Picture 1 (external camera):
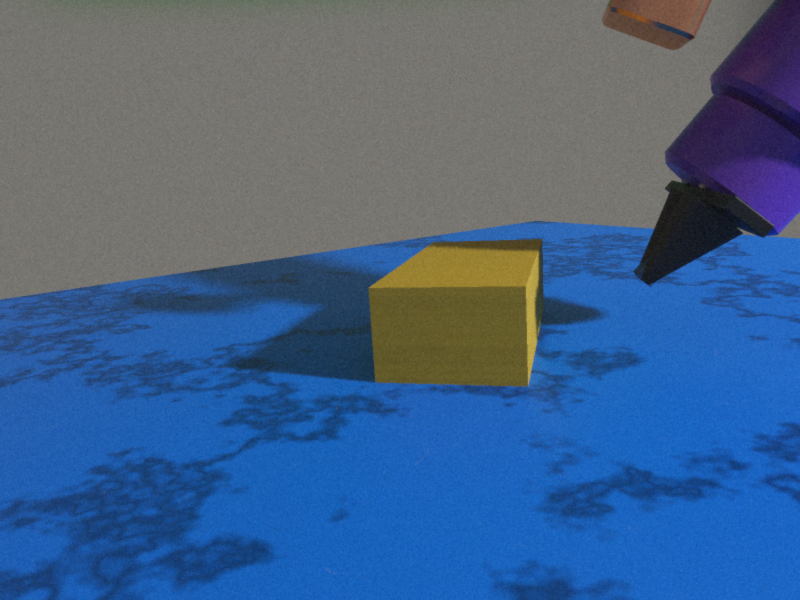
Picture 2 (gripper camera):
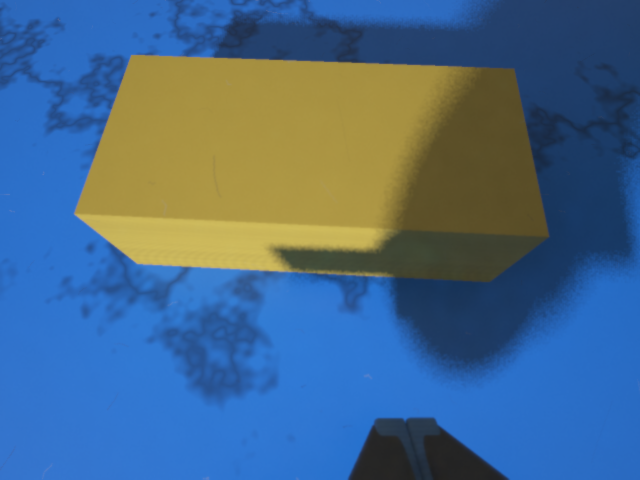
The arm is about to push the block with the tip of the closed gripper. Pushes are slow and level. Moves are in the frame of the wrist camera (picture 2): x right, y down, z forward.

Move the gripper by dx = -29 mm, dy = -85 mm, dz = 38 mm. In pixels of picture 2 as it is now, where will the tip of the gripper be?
[297, 132]

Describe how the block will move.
It slides along with almost no turn.
